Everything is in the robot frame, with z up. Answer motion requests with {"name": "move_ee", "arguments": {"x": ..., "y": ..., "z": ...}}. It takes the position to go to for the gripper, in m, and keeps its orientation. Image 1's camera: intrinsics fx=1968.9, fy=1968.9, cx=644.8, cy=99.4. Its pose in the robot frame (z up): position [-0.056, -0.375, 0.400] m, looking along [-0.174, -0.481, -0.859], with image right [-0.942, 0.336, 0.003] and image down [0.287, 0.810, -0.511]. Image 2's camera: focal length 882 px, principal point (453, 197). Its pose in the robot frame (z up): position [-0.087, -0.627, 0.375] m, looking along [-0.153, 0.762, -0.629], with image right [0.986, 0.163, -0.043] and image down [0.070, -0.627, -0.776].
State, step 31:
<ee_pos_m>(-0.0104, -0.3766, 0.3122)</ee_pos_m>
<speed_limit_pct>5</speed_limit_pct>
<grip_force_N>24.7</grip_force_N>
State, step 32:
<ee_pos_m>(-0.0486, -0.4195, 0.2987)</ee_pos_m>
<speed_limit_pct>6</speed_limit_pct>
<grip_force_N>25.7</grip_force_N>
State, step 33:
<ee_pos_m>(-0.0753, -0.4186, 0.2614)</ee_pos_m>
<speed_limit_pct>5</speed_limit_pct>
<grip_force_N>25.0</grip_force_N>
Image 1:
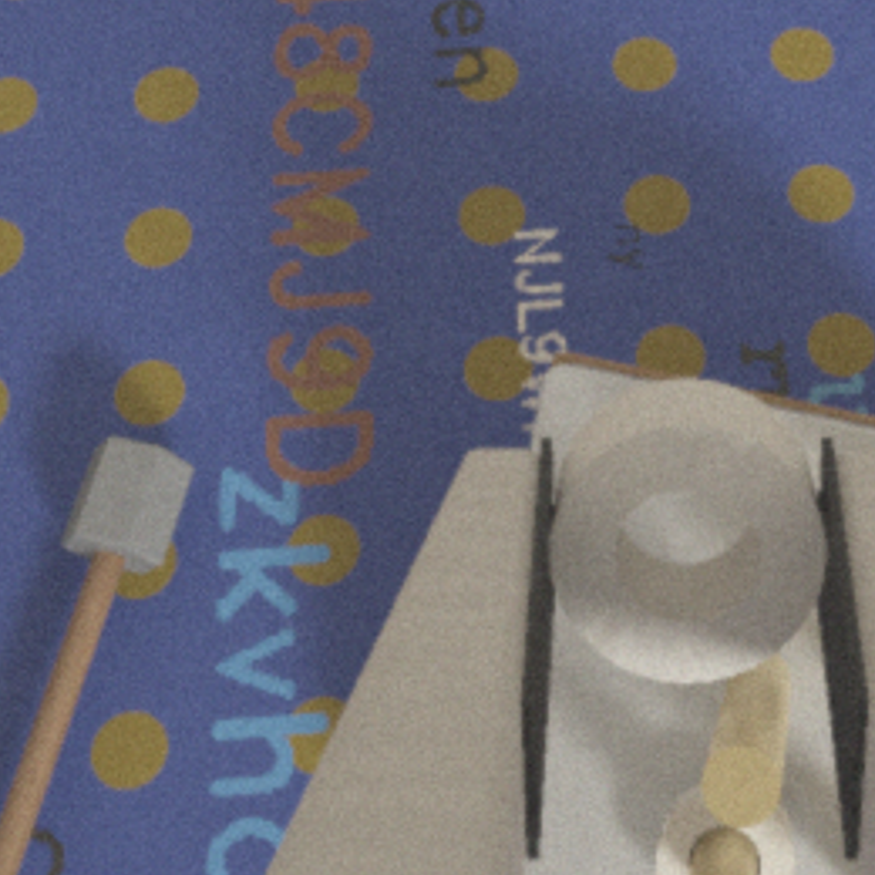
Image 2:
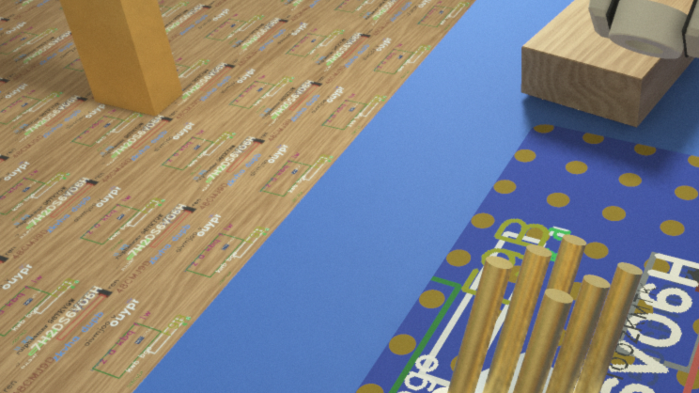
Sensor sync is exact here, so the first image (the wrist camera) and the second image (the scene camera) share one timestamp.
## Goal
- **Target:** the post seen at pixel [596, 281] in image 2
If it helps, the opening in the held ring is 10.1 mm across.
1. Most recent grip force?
25.0 N

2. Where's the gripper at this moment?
(-0.0753, -0.4186, 0.2614)

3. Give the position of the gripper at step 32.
(-0.0486, -0.4195, 0.2987)

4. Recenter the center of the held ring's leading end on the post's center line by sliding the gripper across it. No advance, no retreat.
{"name": "move_ee", "arguments": {"x": -0.0637, "y": -0.3845, "z": 0.2449}}

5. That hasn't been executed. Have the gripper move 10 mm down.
{"name": "move_ee", "arguments": {"x": -0.0753, "y": -0.4186, "z": 0.2514}}
